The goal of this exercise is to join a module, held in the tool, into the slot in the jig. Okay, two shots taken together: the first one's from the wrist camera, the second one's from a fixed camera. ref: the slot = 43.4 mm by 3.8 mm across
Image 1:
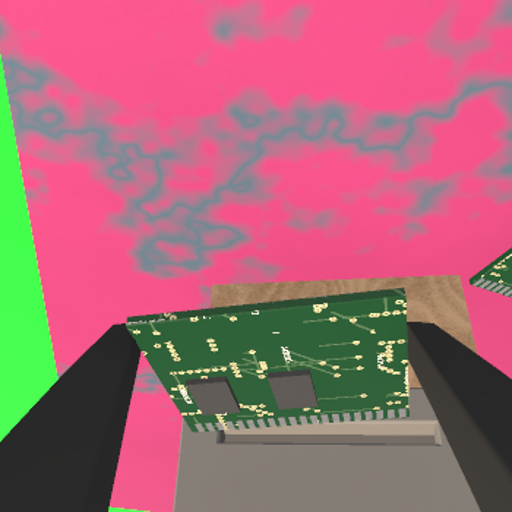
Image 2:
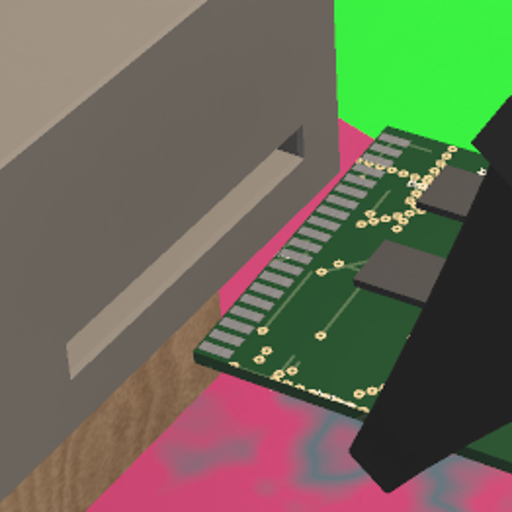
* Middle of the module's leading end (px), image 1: x=297, y=421
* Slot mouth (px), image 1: x=325, y=432
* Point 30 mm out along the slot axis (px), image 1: x=313, y=363
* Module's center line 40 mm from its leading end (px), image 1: x=261, y=312
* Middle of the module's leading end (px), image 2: x=294, y=237
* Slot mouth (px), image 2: x=193, y=245
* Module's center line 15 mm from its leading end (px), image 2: x=418, y=277
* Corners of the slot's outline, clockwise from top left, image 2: x=69, y=345, x=300, y=130, x=301, y=157, x=73, y=373
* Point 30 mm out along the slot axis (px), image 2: x=434, y=332
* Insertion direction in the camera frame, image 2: [-0.87, -0.30, 0.39]
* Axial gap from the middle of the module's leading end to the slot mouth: 10.1 mm
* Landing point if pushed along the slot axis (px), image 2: x=216, y=210
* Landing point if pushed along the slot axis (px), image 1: x=302, y=441
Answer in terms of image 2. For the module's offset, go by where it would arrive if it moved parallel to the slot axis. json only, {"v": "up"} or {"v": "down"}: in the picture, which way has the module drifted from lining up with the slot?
{"v": "up"}
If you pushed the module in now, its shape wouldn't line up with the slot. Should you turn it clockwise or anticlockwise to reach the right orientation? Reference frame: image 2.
Turn it clockwise.
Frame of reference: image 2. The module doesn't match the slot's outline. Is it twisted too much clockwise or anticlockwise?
anticlockwise
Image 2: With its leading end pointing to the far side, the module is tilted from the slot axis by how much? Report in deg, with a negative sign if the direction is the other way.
-1.6
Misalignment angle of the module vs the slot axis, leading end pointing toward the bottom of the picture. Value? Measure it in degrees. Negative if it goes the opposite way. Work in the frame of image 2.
+1.5
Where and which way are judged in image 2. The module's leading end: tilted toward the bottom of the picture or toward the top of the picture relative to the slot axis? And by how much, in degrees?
Down, 1.5°
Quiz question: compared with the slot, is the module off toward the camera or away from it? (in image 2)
Away from it
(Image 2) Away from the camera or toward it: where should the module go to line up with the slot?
Toward it
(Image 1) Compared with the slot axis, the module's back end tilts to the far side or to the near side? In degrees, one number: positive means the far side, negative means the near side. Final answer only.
+0.4
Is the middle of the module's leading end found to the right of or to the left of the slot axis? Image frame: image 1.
Left
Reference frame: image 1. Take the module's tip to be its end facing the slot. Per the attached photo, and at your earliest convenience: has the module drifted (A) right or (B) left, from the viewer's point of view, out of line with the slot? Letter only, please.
B
